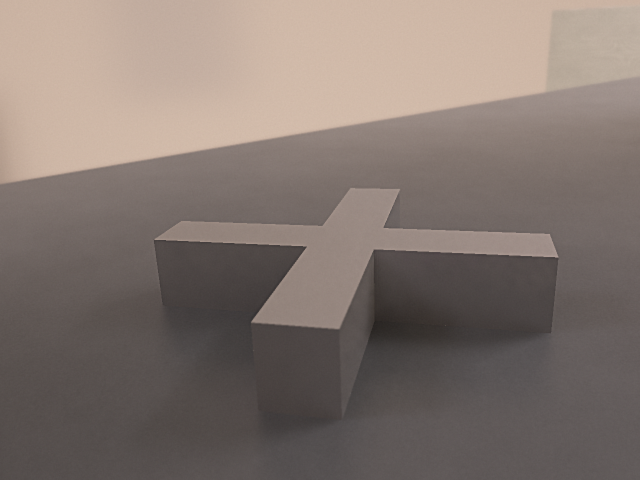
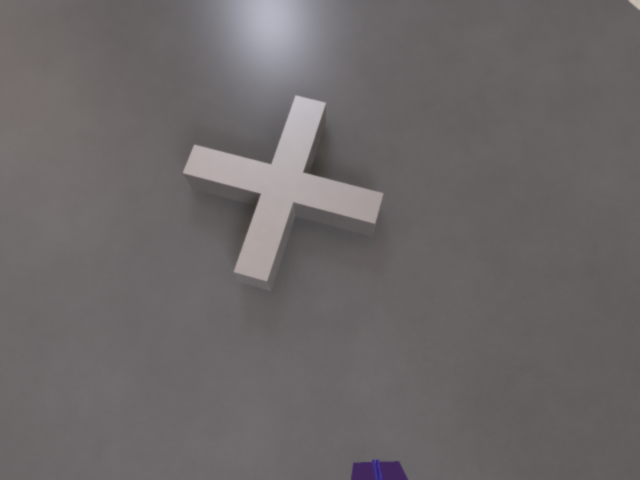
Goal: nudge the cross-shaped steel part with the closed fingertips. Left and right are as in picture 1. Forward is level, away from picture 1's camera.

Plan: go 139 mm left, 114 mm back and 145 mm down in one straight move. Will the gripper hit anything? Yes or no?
No
